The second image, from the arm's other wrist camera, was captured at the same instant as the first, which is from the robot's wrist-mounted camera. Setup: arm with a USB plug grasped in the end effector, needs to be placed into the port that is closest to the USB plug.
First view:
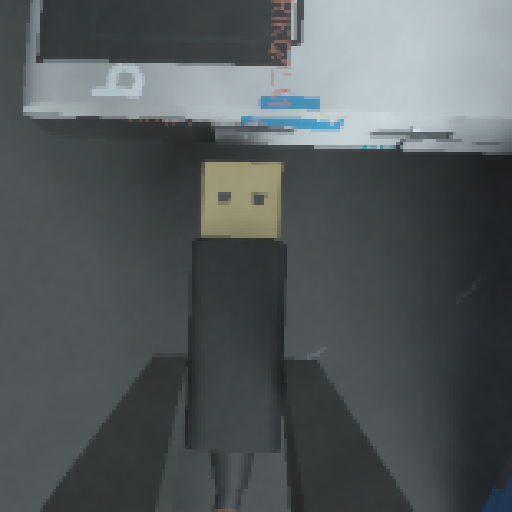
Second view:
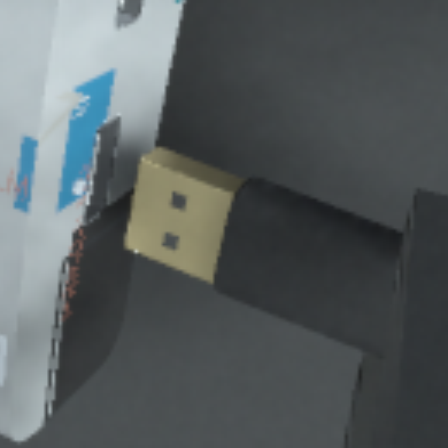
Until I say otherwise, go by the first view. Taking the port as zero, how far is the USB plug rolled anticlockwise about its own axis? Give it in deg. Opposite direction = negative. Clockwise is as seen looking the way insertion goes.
0.0
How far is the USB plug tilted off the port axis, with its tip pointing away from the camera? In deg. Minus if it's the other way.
-1.1
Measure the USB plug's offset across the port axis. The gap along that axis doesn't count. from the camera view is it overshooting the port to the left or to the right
to the left
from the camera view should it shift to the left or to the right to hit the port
to the right
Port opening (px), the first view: (253,128)
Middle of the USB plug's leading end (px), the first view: (242,162)
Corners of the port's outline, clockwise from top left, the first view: (213,124), (293,126), (292,132), (213,130)
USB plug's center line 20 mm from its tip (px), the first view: (238,291)
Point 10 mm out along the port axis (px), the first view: (251,192)
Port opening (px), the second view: (101,170)
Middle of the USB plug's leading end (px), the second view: (140,196)
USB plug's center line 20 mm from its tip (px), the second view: (296,258)
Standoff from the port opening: 5 mm
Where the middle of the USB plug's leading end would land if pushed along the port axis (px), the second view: (100,180)
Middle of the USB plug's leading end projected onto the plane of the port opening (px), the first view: (243,128)
